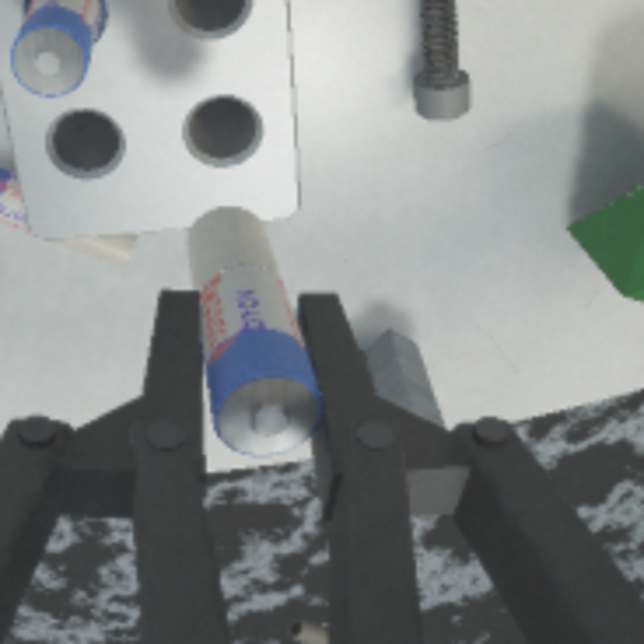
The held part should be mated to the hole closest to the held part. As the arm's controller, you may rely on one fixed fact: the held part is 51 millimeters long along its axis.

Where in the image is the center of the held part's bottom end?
[226, 241]
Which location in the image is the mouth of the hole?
[223, 131]
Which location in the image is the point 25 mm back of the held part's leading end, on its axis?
[244, 316]
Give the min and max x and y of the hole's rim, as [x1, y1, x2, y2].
[189, 100, 256, 161]
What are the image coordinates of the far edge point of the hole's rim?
[226, 161]
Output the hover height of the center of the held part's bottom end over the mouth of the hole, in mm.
41 mm
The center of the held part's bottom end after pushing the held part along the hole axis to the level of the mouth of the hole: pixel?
[216, 137]
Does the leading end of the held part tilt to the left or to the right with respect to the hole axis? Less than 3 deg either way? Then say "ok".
left
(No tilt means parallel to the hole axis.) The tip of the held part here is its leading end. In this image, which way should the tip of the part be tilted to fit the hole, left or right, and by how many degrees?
Right, 3.9 degrees
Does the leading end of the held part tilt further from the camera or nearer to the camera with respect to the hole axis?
further
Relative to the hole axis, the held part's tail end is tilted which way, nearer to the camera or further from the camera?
nearer
